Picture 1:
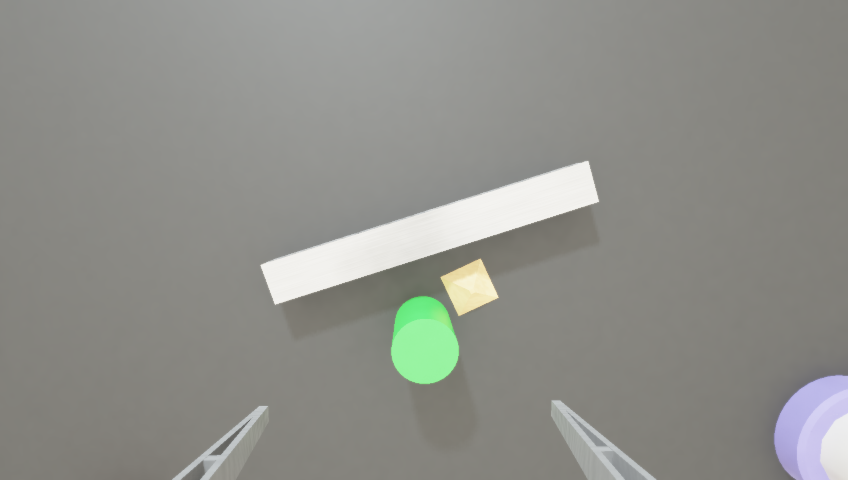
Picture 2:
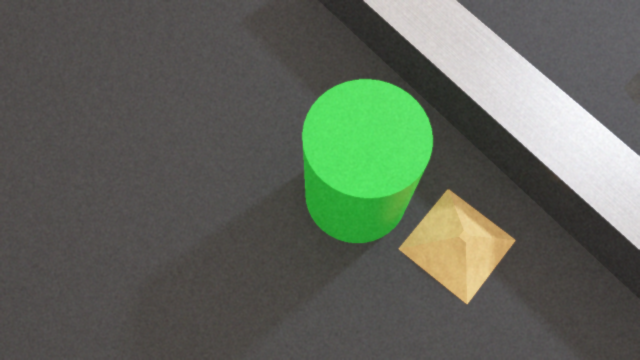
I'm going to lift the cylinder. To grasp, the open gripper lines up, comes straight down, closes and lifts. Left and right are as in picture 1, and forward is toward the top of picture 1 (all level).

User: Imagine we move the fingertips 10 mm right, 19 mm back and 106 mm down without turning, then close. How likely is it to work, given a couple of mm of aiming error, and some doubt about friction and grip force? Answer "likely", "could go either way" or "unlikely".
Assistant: likely

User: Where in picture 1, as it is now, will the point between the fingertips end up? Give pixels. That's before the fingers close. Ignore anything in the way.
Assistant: [427, 347]
